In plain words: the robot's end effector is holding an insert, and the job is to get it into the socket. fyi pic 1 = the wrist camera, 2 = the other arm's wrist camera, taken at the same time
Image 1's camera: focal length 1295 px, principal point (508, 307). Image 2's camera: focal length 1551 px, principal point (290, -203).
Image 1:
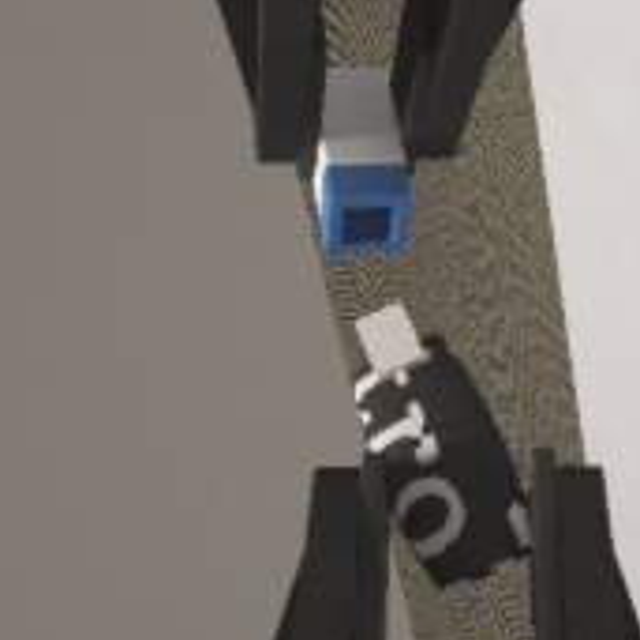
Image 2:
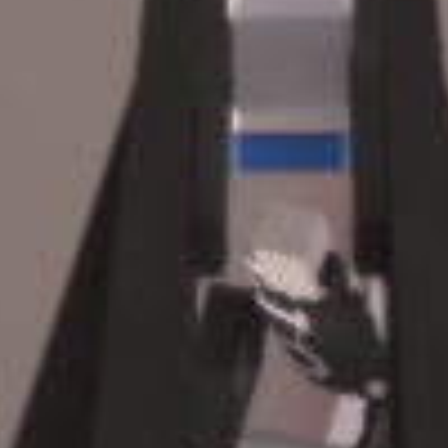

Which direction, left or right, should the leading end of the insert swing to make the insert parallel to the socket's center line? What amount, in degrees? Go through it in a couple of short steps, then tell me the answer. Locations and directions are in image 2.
Leading end at (286, 230)
30 mm back along its center line: (340, 369)
If it were straight, that would be at (287, 373)
The difference has a component of 53.6 px right
At about 8.79 px/mm, that's 53.6 / 8.79 = 6.1 mm
Its tail end leans asin(6.1 / 30) = 12° that way, so its leading end points left
=> Right, 12°
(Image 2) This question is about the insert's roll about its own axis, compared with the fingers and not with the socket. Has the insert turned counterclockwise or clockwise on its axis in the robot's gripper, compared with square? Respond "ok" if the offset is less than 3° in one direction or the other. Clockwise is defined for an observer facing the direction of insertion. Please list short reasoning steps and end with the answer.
Across its leading end, its midline runs from (261, 224) to (312, 236)
Square in the fingers, that would run from (260, 230) to (314, 231)
So it's rolled about 13° counterclockwise
=> Counterclockwise
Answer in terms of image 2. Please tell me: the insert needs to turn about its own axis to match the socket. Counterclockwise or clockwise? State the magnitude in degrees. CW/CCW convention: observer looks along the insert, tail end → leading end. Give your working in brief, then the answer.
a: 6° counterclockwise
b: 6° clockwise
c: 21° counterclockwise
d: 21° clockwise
Across its leading end, its midline runs from (261, 224) to (312, 236)
Matched to the socket, that would run from (259, 233) to (314, 227)
So it's rolled about 21° counterclockwise
=> d
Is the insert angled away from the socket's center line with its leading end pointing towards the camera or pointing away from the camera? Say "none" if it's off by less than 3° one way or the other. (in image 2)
none
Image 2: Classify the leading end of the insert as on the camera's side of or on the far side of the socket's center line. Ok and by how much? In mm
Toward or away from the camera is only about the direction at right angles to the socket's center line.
Camera's side, 1.2 mm
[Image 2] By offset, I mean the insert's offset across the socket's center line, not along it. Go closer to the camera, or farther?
Farther.
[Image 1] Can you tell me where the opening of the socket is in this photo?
(368, 227)
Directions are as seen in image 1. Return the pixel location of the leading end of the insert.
(383, 323)
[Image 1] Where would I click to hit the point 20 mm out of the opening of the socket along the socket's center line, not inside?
(390, 359)
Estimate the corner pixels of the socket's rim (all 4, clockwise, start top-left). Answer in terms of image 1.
(343, 210), (396, 208), (391, 244), (340, 245)
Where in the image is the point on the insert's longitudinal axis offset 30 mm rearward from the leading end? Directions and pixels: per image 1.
(480, 549)
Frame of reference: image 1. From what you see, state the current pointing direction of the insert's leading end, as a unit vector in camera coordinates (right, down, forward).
[-0.38, -0.76, 0.53]
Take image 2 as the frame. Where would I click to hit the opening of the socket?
(290, 128)
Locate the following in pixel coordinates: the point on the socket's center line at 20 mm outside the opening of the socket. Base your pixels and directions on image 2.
(290, 242)
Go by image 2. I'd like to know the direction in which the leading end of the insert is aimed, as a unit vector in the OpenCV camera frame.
[-0.20, -0.71, -0.67]
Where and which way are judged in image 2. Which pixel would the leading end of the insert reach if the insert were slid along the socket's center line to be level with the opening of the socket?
(286, 139)
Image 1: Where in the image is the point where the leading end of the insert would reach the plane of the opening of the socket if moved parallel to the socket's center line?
(366, 220)
